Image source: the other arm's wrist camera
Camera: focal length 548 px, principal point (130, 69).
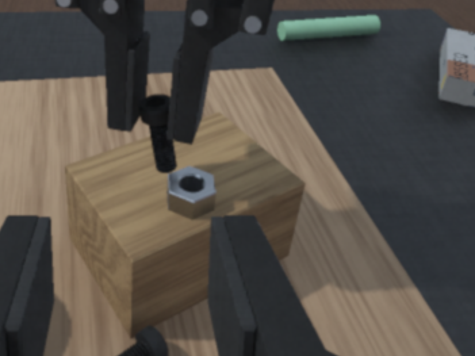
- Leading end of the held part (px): (166, 166)
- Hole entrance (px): (191, 182)
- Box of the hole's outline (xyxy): [179, 174, 204, 191]
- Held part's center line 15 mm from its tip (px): (161, 133)
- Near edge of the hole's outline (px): (191, 191)
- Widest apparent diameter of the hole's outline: 25 px
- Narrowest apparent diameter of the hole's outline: 17 px
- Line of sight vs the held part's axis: 52°
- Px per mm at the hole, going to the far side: 1.9
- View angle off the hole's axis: 48°
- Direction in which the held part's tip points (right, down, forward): [0.16, 0.87, 0.46]
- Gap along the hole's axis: 2.9 mm
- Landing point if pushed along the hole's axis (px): (166, 172)
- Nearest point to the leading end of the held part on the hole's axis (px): (192, 176)
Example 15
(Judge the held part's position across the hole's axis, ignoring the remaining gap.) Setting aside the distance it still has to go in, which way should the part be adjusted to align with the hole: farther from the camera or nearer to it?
Nearer
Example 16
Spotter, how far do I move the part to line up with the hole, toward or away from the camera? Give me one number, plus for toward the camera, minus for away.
+4.0 mm
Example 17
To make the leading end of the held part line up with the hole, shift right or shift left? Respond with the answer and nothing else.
Right
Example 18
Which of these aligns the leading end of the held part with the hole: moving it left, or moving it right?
Right
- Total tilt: 10°
